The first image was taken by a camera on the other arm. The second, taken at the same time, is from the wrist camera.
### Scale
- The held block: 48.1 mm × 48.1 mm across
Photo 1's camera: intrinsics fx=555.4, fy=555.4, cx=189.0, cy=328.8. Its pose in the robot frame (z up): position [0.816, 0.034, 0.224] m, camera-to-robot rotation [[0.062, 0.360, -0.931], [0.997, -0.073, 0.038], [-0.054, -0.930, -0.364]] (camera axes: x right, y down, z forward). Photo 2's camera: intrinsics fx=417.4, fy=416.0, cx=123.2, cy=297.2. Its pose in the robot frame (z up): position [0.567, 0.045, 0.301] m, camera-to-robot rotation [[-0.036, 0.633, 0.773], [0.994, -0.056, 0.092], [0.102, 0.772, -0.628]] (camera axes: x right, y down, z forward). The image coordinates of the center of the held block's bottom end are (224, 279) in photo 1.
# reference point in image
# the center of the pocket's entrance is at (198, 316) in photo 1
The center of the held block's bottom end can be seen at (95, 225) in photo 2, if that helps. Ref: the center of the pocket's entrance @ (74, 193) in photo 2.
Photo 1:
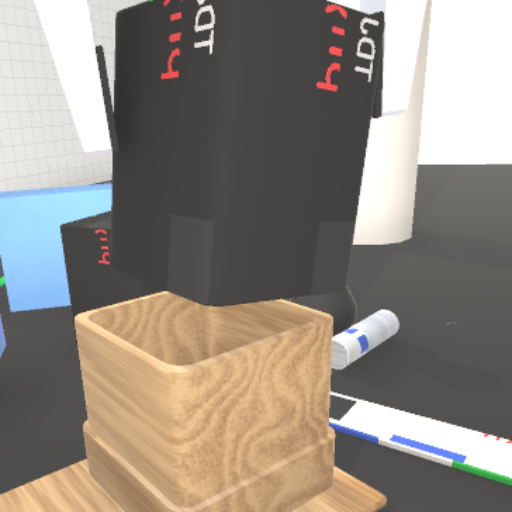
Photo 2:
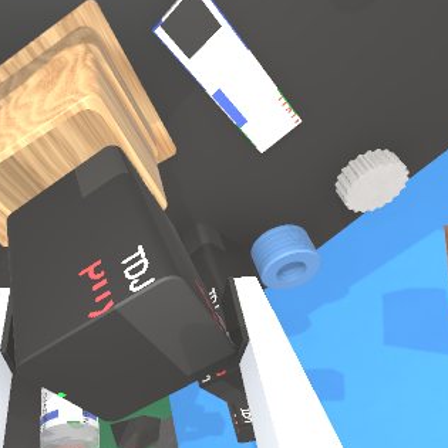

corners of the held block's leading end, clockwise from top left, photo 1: (106, 268), (234, 260), (349, 290), (210, 308)
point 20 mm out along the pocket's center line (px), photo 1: (195, 248)
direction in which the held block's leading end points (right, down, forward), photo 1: [-0.06, 0.96, 0.29]
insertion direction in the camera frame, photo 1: [0.05, 0.93, 0.36]
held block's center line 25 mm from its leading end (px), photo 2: (108, 269)
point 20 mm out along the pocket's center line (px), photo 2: (75, 228)
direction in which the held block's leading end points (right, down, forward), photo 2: [-0.22, -0.71, 0.67]
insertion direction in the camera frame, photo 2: [-0.10, -0.77, 0.63]
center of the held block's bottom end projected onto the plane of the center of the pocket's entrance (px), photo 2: (93, 204)
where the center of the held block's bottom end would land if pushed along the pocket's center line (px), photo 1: (226, 321)
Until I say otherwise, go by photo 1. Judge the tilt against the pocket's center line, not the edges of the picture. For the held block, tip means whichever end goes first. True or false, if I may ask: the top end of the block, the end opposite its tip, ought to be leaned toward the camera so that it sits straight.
True
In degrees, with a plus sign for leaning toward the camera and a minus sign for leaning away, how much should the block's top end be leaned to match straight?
+5°
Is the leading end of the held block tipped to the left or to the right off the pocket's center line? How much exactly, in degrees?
7 degrees left
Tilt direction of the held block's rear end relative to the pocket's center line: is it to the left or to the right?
right
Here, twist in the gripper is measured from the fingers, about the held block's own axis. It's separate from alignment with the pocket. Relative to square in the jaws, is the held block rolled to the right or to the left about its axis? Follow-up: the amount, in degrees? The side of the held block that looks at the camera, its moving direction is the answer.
29 degrees right
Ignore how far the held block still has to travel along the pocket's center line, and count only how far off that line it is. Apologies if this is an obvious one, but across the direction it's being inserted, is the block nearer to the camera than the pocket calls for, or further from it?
nearer
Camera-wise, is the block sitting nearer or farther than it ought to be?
nearer
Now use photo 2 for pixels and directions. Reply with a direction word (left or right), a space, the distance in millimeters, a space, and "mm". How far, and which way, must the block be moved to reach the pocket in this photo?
left 7 mm
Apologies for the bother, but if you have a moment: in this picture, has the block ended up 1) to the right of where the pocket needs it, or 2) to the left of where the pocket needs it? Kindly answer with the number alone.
1
